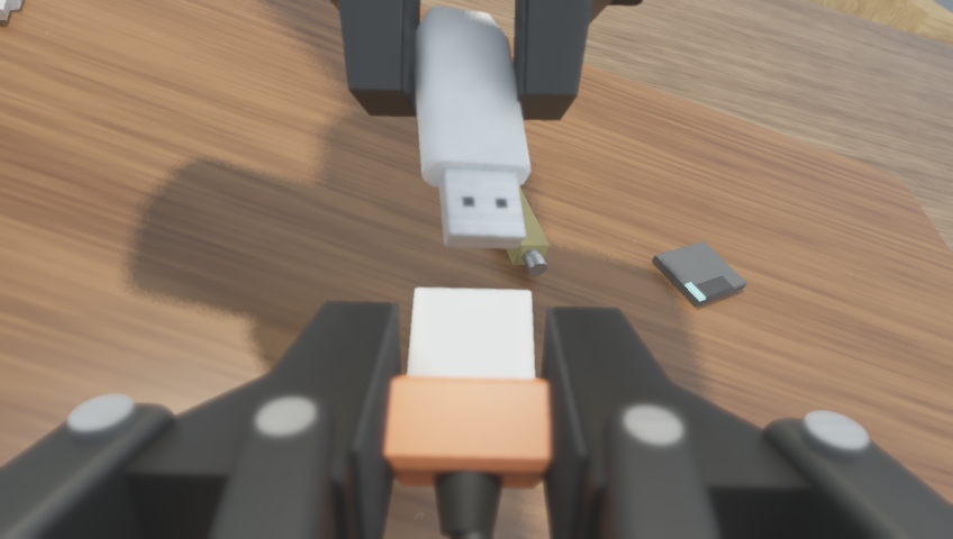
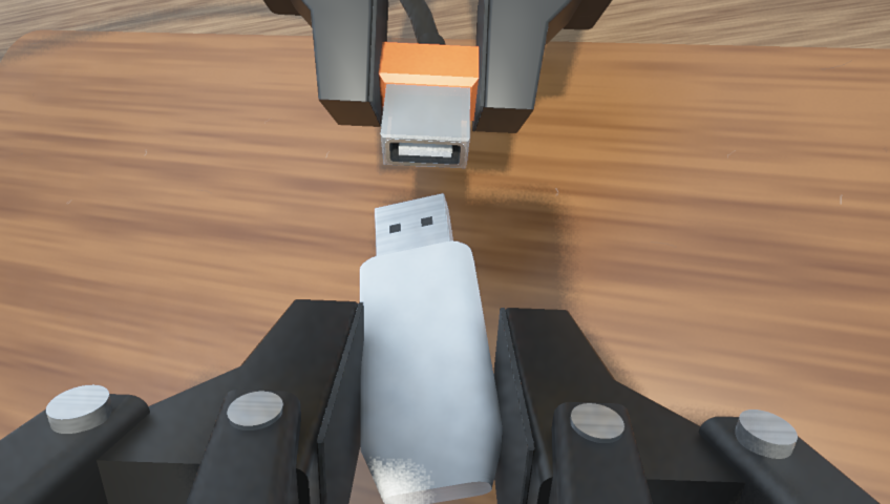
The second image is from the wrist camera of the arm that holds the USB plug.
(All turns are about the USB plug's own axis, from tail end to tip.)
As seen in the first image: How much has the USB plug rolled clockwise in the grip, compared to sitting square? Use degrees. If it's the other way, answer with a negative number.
14
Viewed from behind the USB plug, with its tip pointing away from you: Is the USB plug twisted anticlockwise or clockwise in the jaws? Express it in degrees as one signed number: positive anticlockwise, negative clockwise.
14
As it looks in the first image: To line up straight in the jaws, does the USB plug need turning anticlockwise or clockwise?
anticlockwise
